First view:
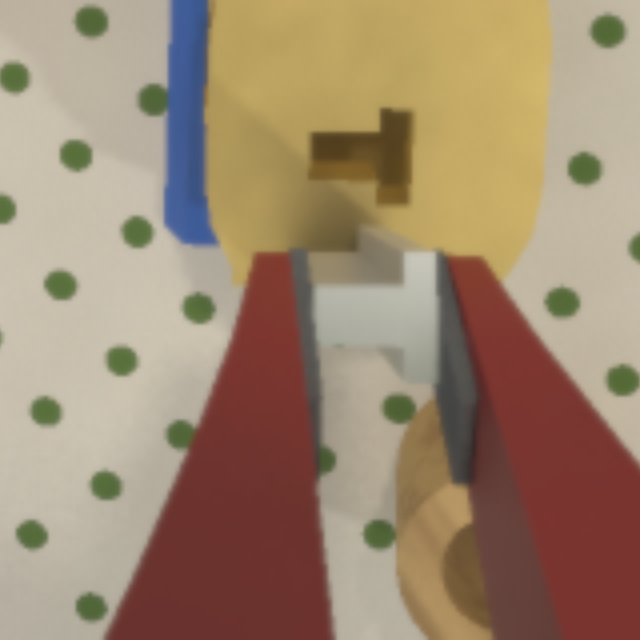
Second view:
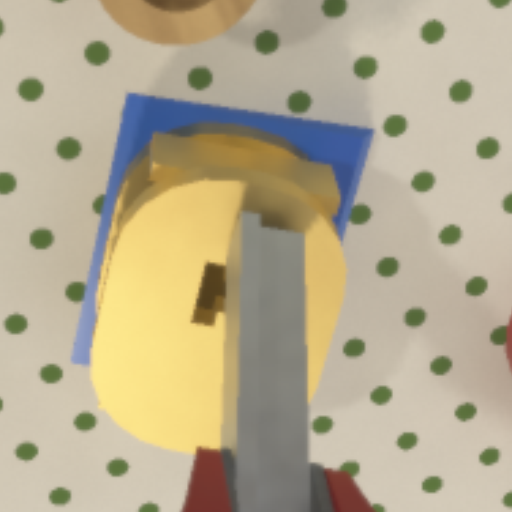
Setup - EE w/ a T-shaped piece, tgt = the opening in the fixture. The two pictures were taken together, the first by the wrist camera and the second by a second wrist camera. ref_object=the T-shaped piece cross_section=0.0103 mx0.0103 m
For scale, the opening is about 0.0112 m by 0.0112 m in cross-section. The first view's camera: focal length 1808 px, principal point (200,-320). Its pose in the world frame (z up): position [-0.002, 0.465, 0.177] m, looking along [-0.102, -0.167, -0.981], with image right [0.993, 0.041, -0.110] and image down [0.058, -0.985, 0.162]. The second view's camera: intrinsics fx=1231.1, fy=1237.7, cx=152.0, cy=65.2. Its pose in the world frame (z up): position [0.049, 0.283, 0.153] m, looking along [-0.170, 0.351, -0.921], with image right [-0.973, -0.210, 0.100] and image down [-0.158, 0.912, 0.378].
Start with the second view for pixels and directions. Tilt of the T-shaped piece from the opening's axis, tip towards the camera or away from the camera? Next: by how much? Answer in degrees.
Towards, 23°

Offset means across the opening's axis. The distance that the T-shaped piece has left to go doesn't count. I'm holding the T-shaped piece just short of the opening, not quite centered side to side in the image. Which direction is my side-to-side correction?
Leftward.

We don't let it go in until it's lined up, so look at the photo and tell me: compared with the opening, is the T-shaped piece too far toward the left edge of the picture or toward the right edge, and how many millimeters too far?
Toward the right edge, 6.4 mm

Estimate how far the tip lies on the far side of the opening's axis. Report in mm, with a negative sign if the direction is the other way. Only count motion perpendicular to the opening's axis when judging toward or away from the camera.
-11.3

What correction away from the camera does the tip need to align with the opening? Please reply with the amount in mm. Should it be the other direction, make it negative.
11.3

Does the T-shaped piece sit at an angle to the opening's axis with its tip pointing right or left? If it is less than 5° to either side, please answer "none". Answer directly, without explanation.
Right

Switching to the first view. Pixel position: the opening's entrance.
(360,156)

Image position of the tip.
(336,275)

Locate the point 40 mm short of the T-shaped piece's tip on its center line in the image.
(366,307)

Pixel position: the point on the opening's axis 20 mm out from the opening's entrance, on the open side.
(379,243)

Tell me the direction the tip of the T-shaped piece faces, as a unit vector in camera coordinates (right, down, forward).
[0.01, 0.25, 0.97]

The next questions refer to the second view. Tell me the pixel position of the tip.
(267,237)

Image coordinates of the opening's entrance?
(233,298)

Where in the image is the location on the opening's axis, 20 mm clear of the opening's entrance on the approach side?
(240,374)

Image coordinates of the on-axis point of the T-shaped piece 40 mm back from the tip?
(266,488)

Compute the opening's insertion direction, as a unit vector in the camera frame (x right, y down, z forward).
[0.01, -0.36, 0.93]

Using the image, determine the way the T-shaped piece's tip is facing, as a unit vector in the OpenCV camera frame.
[0.07, -0.70, 0.71]

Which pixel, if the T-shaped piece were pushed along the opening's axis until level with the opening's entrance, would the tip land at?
(266,230)

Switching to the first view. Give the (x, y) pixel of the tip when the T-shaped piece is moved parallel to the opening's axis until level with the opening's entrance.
(335,265)
